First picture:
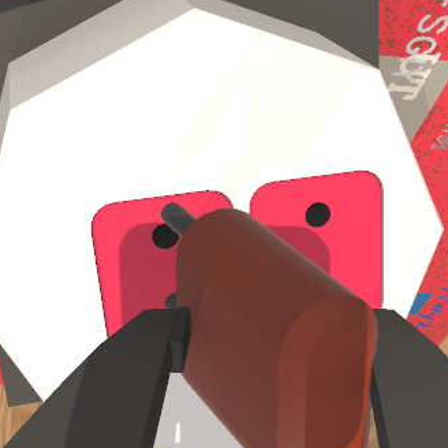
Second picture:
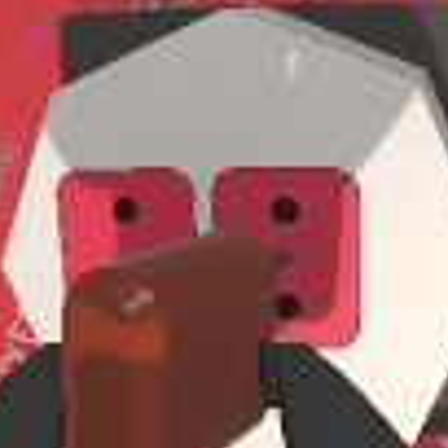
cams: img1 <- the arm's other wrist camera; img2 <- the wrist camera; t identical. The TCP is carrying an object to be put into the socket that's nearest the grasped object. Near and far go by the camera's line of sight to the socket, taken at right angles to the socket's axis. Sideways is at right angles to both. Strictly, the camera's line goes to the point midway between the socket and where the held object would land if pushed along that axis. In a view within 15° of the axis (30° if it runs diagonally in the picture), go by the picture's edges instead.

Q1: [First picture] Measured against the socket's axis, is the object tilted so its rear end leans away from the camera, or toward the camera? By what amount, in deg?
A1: Away, 7 deg
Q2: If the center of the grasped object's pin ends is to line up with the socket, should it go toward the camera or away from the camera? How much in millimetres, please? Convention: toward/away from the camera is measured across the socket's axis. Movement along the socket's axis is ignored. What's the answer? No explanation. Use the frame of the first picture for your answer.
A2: Away, 7.3 mm
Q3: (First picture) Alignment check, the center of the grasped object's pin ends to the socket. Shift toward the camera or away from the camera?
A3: Away
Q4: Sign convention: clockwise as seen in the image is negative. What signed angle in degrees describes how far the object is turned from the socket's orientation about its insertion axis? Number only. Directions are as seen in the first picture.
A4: -3
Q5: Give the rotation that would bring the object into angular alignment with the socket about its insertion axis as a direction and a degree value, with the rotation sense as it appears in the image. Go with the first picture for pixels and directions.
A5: anticlockwise 3 deg
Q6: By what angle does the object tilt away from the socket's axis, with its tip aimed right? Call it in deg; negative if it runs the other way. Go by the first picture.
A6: -13
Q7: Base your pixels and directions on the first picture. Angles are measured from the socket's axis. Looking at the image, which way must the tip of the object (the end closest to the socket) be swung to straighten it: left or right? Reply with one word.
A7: right
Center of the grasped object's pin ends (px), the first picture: (172, 257)
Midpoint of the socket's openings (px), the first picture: (170, 279)
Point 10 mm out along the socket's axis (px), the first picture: (178, 299)
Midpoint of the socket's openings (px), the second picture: (285, 259)
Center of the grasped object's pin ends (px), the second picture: (280, 307)
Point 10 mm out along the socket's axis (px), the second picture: (277, 272)
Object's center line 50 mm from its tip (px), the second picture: (138, 380)
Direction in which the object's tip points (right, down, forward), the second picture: [0.49, -0.27, 0.83]
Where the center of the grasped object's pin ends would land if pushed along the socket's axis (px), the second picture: (286, 297)
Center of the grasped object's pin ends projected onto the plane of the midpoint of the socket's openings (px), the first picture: (167, 245)
